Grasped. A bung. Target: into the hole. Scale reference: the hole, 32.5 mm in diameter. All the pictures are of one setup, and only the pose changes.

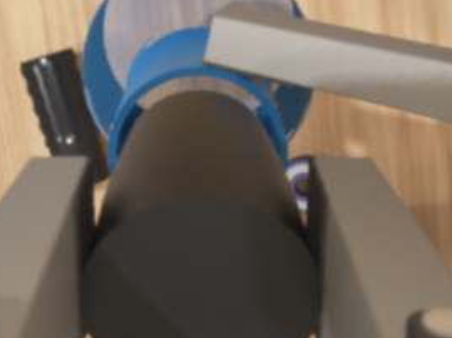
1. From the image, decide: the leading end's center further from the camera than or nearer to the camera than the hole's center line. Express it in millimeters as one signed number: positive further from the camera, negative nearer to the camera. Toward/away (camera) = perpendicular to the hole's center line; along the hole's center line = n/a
-3.6

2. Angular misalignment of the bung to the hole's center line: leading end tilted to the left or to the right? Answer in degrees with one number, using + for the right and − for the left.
-1

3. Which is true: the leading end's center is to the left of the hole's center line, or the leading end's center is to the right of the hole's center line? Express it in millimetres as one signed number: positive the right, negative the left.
0.0
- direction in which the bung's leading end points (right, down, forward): [-0.01, -0.45, 0.89]

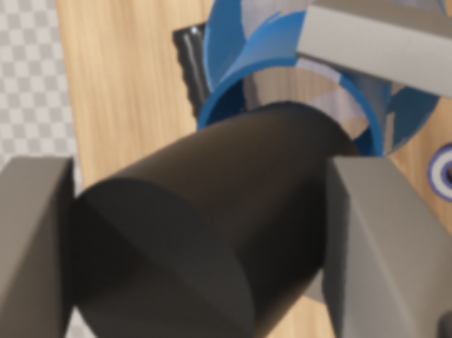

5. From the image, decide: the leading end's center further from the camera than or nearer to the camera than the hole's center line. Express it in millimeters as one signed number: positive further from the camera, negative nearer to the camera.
0.2

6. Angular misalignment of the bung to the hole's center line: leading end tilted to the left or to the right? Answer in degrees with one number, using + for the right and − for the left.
18

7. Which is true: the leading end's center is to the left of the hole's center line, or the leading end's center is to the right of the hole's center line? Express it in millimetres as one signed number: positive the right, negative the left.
3.0
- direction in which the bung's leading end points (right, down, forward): [0.54, -0.36, 0.76]

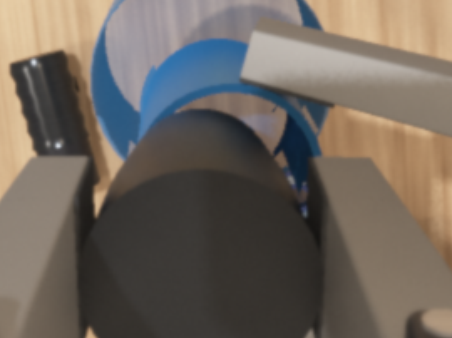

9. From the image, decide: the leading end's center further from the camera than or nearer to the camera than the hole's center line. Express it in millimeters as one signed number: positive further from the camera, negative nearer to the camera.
-1.2

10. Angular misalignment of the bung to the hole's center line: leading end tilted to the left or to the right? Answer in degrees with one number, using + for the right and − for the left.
2

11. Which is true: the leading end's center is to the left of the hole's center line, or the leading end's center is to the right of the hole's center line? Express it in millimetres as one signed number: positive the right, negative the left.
-5.4
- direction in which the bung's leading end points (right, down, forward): [0.00, -0.31, 0.95]

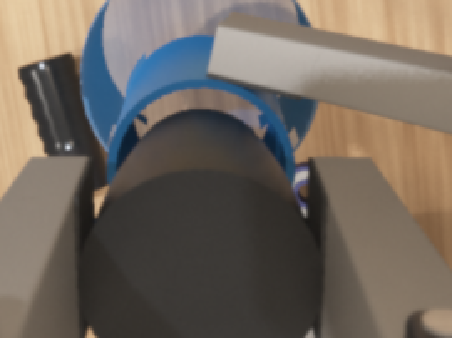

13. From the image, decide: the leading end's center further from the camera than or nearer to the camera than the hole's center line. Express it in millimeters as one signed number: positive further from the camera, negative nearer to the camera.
0.1

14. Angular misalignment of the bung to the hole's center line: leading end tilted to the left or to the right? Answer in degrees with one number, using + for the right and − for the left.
0

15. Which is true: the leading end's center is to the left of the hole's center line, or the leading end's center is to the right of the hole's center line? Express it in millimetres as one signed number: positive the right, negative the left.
-0.1
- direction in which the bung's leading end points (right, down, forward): [0.00, -0.31, 0.95]

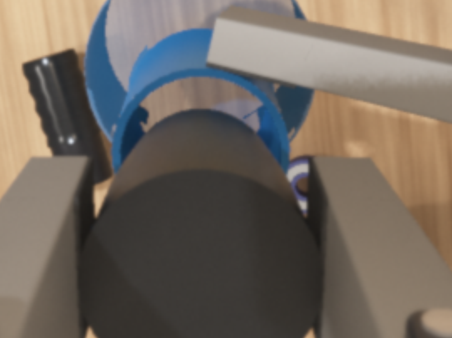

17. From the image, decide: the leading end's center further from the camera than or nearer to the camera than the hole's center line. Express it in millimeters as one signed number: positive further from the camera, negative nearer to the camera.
0.0

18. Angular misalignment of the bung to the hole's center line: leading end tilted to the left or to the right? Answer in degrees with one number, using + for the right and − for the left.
0

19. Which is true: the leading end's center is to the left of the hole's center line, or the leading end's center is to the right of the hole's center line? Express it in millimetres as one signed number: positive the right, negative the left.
0.0
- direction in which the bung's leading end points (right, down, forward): [0.00, -0.31, 0.95]

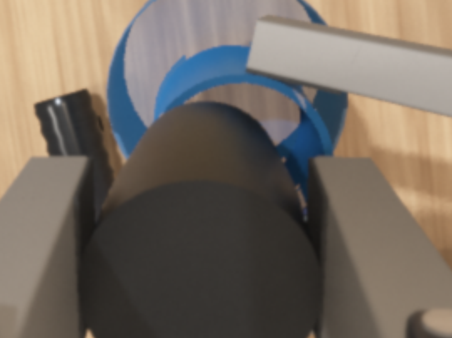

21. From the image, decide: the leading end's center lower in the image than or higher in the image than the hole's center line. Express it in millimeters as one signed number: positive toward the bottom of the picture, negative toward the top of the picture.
-0.4

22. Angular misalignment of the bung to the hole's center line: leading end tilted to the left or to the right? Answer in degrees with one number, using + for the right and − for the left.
2

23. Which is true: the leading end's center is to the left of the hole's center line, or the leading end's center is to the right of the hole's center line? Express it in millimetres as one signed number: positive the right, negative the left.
-6.2
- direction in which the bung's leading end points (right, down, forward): [0.03, -0.37, 0.93]

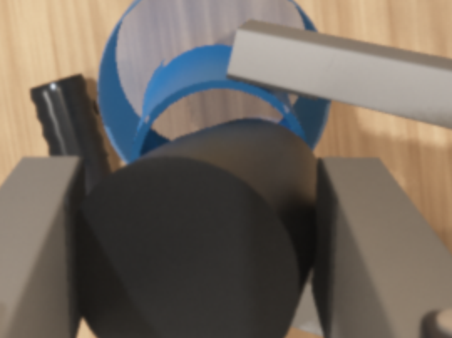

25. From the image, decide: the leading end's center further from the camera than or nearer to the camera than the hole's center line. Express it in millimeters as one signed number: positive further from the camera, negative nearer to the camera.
1.2

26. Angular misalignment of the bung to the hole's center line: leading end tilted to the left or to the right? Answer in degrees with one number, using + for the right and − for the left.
16

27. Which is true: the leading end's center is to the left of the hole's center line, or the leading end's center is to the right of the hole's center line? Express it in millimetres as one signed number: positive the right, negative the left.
5.7
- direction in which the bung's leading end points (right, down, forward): [0.28, -0.23, 0.93]

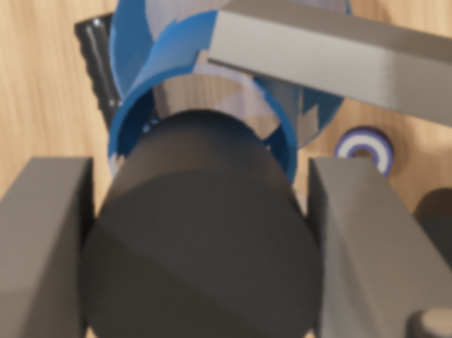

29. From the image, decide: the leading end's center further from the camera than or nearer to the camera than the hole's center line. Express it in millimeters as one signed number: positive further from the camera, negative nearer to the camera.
3.3

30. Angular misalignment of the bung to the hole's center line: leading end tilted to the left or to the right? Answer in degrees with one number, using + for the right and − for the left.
-5

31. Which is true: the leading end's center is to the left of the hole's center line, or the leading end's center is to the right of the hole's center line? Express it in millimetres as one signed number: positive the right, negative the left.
0.9
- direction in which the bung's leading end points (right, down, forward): [0.00, -0.31, 0.95]
